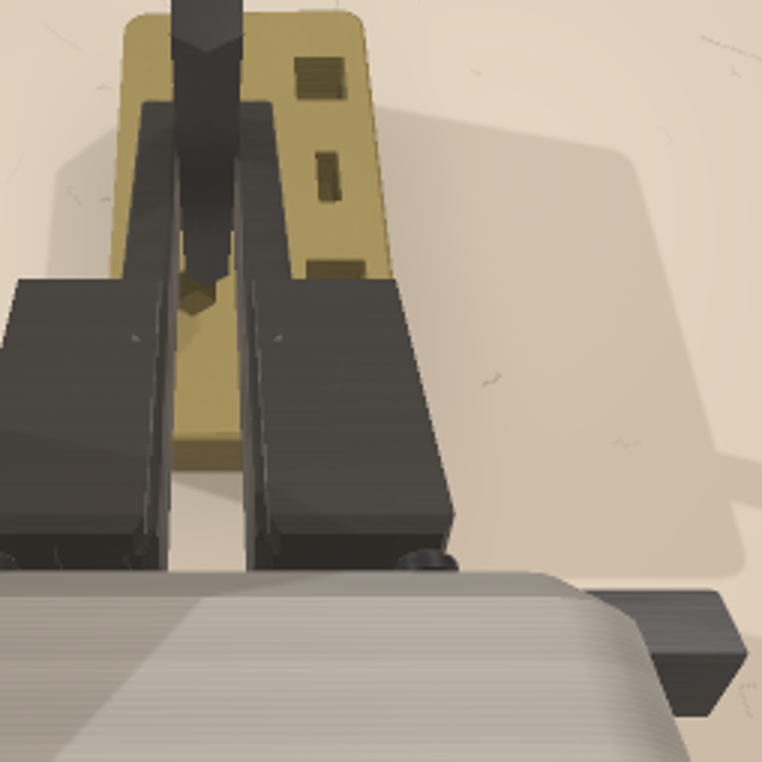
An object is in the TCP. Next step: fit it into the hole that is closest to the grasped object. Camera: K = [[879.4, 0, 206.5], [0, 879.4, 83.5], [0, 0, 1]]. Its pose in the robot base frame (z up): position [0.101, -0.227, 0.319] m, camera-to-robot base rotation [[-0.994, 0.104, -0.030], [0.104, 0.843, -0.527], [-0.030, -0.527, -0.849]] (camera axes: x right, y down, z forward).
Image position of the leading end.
(206, 262)

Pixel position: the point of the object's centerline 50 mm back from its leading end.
(206, 141)

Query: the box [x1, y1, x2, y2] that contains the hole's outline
[170, 266, 216, 314]

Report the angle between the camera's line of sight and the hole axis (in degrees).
18.8°

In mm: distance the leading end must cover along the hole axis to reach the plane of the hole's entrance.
12.3 mm

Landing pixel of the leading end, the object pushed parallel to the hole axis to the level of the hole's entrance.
(208, 283)

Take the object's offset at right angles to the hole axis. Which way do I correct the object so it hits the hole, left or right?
left

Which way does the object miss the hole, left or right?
right

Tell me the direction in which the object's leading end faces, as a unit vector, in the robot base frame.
[0.03, 0.00, -1.00]

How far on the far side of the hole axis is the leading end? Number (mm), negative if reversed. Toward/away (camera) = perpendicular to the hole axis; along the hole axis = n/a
0.8

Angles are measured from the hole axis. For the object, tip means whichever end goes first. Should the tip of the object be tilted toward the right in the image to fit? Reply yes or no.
yes

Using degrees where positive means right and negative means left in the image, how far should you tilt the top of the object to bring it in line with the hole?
-1.7°

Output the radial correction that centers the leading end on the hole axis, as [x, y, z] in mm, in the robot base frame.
[3.3, 0.9, 0.0]

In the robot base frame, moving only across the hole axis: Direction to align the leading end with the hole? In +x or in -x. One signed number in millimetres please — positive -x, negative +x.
-3.3
